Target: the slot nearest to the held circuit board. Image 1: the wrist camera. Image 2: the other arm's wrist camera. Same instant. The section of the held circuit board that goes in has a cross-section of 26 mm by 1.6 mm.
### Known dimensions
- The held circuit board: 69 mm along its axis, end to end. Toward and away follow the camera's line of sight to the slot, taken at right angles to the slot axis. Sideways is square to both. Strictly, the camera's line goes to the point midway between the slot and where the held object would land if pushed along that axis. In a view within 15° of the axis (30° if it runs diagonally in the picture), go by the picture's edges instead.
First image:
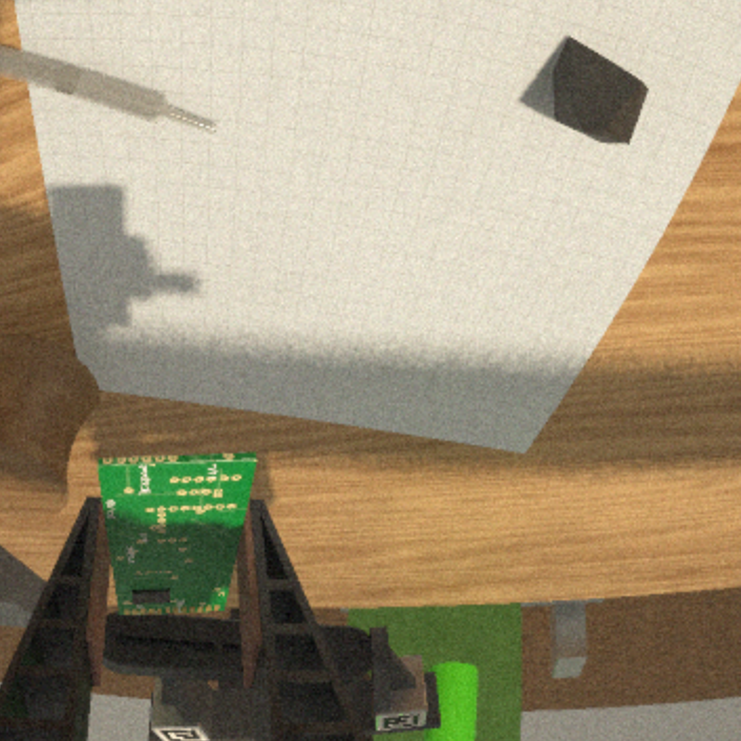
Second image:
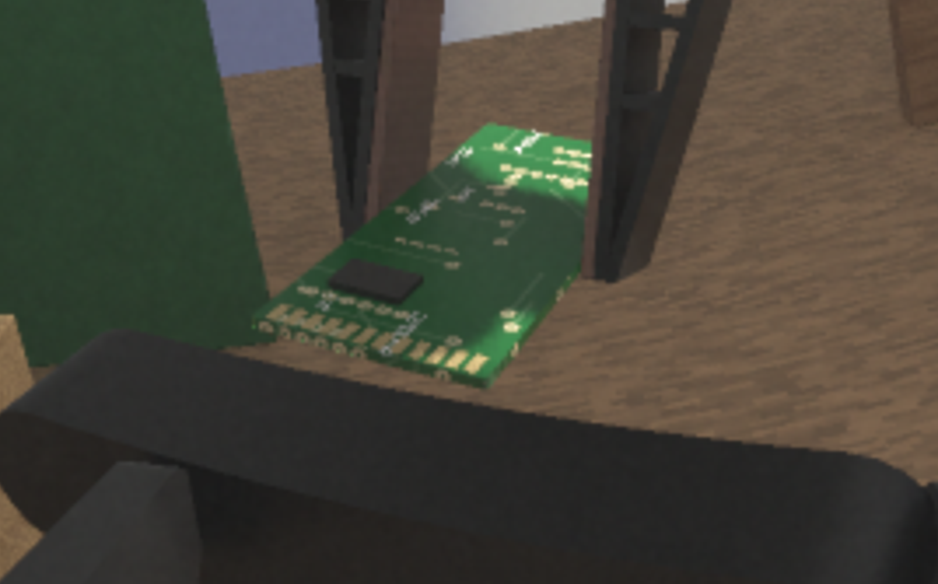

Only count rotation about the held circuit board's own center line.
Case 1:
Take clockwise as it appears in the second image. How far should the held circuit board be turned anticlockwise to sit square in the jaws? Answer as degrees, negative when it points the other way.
4
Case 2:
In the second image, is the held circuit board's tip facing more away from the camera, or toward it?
Toward
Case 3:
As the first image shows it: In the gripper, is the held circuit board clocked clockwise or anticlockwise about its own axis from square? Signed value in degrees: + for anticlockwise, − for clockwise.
4
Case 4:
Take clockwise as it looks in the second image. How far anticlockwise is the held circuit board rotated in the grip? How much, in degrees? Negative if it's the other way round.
-4
